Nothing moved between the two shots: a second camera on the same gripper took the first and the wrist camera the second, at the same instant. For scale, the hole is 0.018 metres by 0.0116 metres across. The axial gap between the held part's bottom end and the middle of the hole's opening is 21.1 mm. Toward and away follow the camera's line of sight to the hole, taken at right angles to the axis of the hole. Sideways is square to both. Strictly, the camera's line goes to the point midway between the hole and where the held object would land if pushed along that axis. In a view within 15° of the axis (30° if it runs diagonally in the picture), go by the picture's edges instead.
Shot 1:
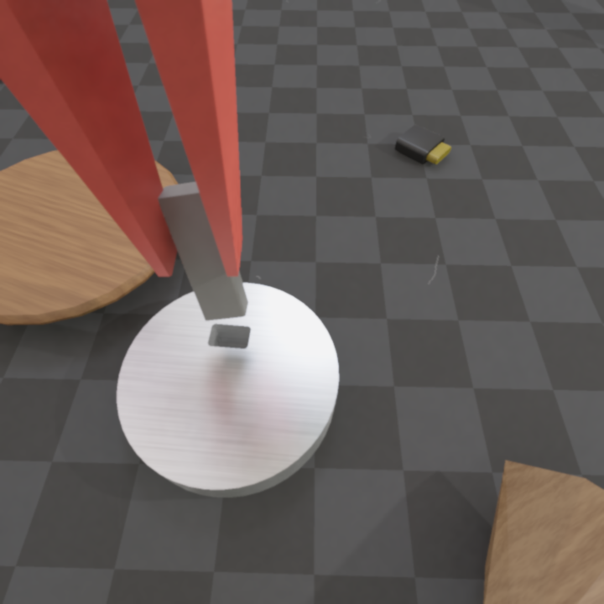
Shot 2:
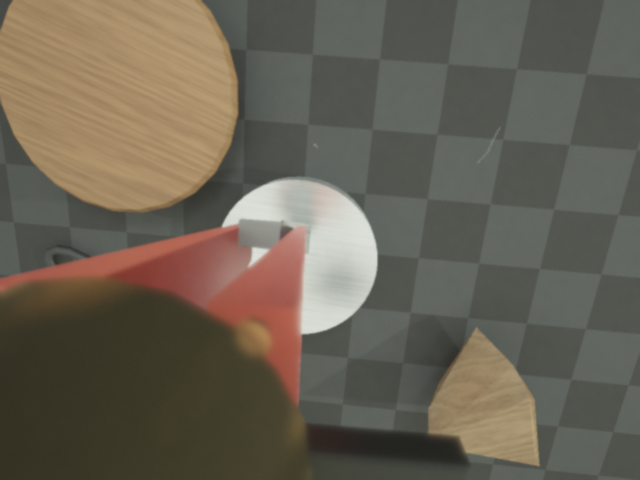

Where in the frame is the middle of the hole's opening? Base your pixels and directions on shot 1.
[229, 336]
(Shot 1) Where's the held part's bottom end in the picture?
[227, 310]
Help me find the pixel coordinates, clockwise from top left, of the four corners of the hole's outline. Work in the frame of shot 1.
[212, 323], [251, 326], [247, 349], [206, 346]
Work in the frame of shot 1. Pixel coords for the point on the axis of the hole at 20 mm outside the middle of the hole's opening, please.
[222, 312]
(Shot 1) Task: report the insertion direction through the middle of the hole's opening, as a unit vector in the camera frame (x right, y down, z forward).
[0.00, 0.55, 0.83]
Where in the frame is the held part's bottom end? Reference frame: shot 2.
[293, 242]
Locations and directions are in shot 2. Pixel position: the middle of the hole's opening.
[294, 232]
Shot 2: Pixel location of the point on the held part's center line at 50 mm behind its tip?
[259, 233]
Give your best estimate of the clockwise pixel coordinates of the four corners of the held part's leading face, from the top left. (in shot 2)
[278, 231], [310, 234], [308, 254], [276, 251]
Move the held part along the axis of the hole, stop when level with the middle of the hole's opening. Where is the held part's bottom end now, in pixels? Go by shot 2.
[298, 232]
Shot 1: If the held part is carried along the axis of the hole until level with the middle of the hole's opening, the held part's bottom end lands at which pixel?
[234, 336]
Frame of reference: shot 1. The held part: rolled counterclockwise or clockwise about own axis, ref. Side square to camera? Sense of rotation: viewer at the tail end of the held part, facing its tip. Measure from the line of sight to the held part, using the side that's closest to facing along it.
clockwise
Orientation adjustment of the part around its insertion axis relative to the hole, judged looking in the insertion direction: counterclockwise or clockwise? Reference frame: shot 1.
clockwise
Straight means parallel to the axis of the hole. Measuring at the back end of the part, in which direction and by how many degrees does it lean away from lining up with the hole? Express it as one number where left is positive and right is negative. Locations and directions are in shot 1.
+2°
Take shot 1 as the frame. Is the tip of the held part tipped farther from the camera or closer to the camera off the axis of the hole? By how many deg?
closer, 20°
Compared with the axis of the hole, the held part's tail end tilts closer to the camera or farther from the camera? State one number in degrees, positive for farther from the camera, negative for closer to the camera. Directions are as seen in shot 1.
20
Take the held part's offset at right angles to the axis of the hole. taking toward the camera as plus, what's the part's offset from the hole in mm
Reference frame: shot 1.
+0.8 mm
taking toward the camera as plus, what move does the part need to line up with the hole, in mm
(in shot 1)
-0.8 mm
